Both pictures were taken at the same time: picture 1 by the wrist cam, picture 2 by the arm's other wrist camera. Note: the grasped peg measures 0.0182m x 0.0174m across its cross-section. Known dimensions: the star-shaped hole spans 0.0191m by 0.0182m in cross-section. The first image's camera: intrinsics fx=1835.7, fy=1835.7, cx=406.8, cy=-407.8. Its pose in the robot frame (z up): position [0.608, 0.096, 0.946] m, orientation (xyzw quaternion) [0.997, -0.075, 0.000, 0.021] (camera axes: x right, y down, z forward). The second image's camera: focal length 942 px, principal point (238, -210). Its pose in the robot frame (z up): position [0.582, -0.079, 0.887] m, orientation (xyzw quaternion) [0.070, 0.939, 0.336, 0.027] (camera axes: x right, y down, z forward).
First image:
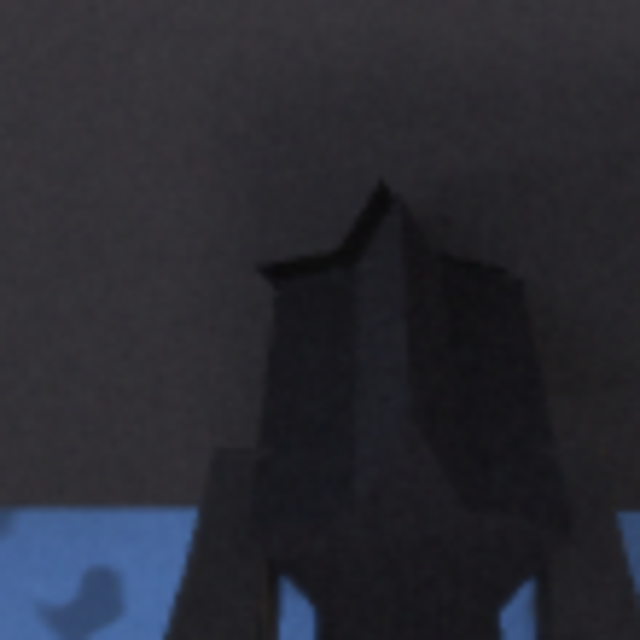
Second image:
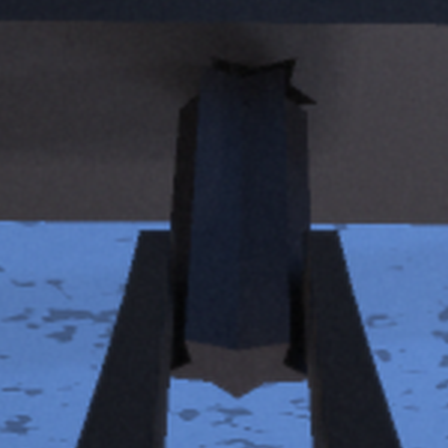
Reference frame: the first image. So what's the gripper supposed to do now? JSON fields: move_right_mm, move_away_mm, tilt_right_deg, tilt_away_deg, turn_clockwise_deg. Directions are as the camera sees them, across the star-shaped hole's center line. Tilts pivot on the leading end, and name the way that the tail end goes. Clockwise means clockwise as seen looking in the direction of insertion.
{"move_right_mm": -1.4, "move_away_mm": -0.2, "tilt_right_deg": -1, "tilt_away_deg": 0, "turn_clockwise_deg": 1}
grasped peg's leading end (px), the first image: (399, 319)
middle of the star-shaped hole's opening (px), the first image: (380, 308)
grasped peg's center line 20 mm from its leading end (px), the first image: (405, 456)
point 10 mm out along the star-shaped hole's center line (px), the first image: (379, 370)
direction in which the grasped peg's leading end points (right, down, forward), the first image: [-0.02, -0.04, 1.00]
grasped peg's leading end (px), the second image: (243, 98)
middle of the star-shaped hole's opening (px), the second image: (252, 90)
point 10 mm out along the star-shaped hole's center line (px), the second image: (253, 156)
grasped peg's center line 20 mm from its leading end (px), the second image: (240, 241)
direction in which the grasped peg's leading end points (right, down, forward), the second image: [0.02, -0.64, 0.77]
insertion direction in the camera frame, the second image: [0.00, -0.64, 0.77]
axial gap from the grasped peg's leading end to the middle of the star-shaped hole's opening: 1.5 mm
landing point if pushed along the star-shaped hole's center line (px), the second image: (243, 89)
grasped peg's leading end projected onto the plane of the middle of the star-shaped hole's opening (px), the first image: (399, 311)

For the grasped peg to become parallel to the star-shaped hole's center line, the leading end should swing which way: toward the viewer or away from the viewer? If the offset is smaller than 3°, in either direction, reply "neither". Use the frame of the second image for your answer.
neither
